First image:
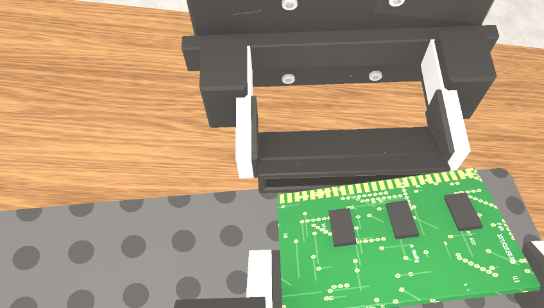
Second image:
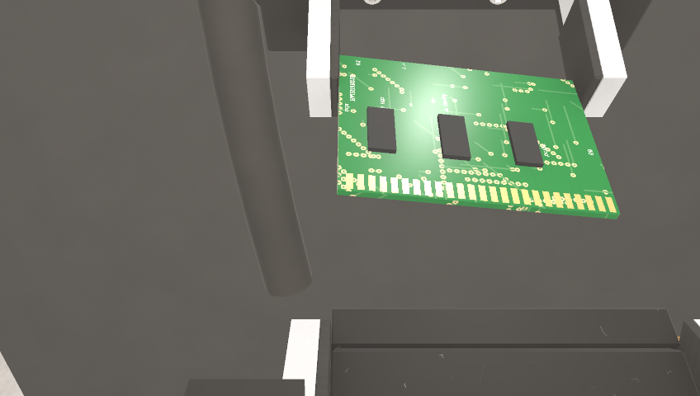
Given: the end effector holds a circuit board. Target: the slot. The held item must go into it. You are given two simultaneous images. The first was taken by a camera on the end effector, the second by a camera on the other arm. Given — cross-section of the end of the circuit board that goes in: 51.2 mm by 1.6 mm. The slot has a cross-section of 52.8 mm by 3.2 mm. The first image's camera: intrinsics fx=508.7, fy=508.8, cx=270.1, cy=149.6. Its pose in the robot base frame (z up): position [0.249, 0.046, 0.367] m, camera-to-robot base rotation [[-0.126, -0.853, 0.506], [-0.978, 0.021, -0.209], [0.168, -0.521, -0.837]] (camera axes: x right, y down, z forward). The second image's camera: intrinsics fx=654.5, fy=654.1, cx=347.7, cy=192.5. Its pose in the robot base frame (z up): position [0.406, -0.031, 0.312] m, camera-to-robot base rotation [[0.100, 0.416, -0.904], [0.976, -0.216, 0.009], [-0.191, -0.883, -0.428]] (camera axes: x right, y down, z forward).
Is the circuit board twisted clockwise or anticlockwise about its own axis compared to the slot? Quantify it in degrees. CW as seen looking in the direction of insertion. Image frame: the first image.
Anticlockwise, 7.6 degrees
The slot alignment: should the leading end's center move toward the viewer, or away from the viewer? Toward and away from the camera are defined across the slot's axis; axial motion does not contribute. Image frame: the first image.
Away
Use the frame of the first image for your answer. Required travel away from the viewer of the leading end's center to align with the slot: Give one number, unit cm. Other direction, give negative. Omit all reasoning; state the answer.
1.1
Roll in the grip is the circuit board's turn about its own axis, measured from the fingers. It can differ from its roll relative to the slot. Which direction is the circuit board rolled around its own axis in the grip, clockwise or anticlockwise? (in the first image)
Anticlockwise
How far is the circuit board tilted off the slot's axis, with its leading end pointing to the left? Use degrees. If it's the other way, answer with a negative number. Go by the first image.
0.0
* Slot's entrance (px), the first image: [353, 181]
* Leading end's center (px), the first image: [374, 183]
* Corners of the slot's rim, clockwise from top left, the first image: [265, 180], [442, 174], [440, 182], [265, 188]
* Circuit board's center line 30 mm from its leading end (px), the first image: [399, 272]
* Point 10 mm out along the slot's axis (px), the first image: [358, 203]
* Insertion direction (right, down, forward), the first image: [-0.01, -0.58, 0.81]
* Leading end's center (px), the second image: [481, 205]
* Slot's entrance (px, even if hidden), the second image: [495, 318]
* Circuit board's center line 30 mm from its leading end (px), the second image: [461, 94]
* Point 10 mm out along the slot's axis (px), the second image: [487, 271]
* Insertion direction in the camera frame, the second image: [0.00, 0.75, -0.66]
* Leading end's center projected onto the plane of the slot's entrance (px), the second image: [494, 279]
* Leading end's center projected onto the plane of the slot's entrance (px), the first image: [364, 148]
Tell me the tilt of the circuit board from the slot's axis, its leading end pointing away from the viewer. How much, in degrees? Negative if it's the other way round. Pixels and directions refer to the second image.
0.2
